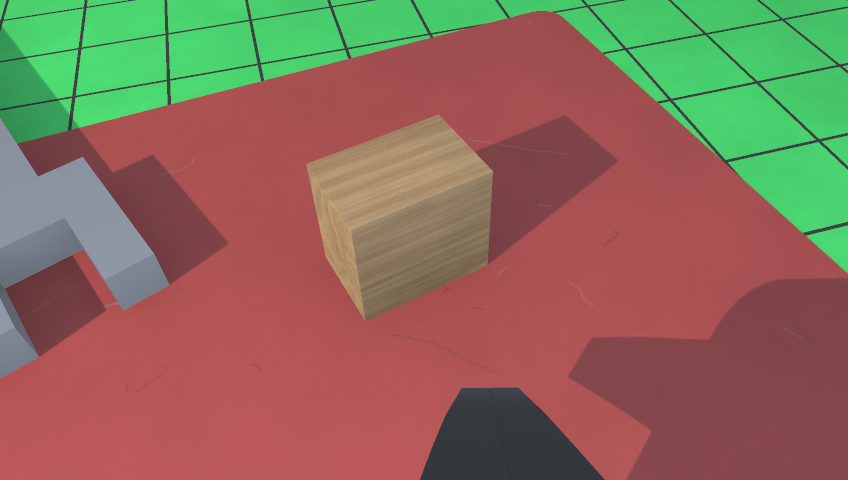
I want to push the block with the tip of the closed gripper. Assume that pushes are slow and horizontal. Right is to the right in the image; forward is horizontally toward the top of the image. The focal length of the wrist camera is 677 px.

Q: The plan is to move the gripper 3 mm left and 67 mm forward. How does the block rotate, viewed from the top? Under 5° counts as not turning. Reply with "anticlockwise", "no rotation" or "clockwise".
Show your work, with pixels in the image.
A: The push goes from [489, 402] to [463, 189].
In the image, it goes mostly up.
The center of mass is at [402, 217]. Projected to the push's height, it's at [401, 200].
The push's line passes right of the center of mass.
Pushing up, right of the center of mass, turns it counterclockwise.
Answer: anticlockwise

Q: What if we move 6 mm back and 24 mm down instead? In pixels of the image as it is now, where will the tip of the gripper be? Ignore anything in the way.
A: [486, 475]
